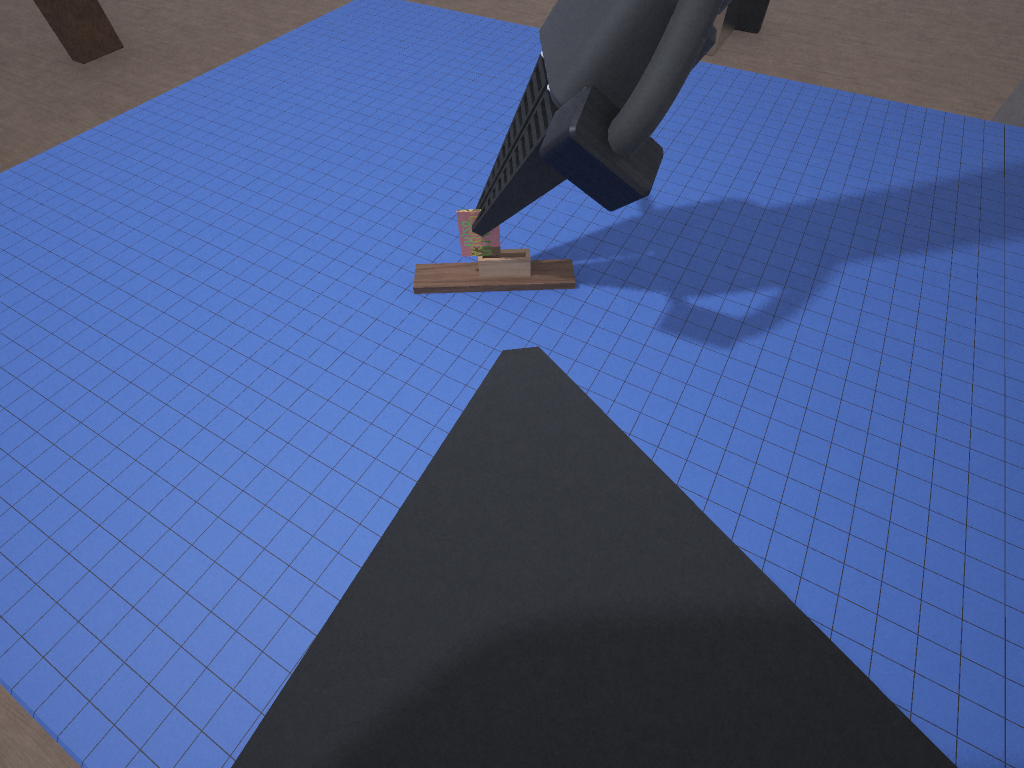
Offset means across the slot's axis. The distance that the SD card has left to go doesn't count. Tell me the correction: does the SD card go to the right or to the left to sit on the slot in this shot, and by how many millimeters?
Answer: To the right, 14.1 millimeters

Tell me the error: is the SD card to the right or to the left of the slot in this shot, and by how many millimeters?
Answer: To the left, 14.1 millimeters
